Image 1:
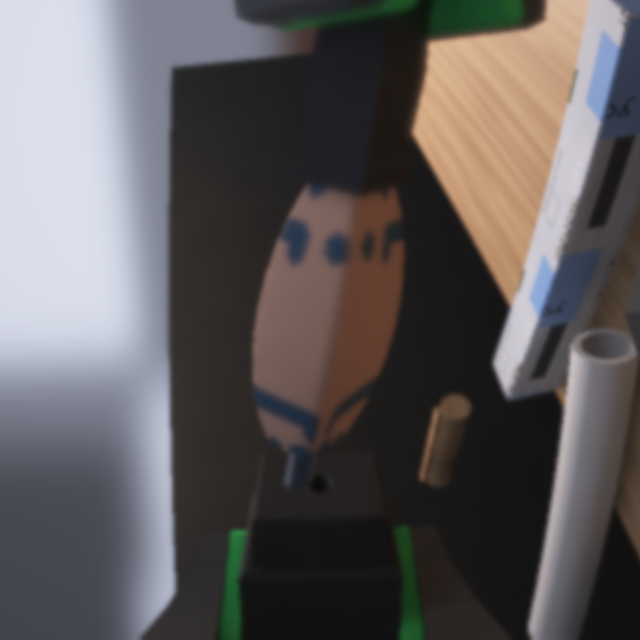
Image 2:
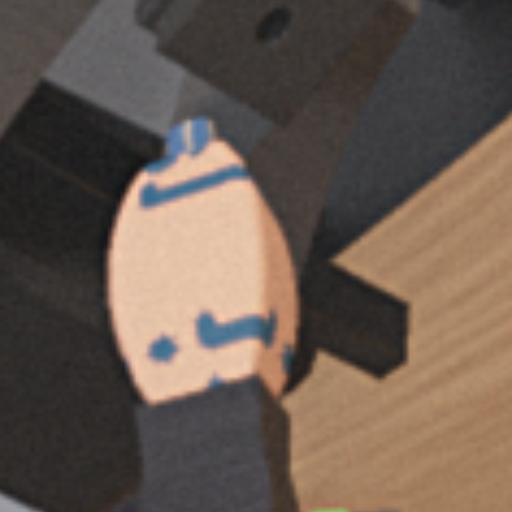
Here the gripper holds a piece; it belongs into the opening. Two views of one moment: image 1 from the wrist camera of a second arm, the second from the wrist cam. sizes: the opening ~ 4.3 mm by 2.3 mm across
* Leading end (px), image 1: (300, 479)
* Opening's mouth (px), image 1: (319, 483)
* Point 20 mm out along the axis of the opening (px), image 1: (315, 309)
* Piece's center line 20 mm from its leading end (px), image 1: (336, 286)
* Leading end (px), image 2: (189, 129)
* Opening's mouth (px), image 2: (273, 27)
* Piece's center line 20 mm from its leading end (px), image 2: (205, 313)
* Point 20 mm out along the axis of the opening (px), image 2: (284, 150)
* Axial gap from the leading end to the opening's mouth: 5.7 mm
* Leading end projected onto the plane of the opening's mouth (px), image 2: (190, 96)
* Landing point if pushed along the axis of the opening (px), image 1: (301, 528)
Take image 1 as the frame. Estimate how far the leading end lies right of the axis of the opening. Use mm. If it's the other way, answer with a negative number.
-1.9
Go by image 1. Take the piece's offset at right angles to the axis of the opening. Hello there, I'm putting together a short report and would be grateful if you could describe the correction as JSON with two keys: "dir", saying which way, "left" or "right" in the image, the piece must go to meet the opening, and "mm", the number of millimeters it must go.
{"dir": "right", "mm": 1.9}
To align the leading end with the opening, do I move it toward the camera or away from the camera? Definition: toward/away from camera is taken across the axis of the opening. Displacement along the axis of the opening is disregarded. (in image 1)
Away
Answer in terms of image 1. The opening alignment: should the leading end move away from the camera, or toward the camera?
Away
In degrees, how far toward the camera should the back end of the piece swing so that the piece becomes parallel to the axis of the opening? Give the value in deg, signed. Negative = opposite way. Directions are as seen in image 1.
-8
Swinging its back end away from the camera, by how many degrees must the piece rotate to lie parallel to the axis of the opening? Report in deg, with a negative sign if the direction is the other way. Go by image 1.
8
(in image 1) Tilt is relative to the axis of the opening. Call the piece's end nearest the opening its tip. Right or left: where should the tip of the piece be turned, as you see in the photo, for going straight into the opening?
right
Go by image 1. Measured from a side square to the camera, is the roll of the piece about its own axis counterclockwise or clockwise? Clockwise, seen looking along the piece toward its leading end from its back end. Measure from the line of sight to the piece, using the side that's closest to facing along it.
Clockwise
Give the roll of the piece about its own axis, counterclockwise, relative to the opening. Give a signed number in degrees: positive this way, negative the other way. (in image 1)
-31
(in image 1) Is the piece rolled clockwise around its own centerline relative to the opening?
Yes
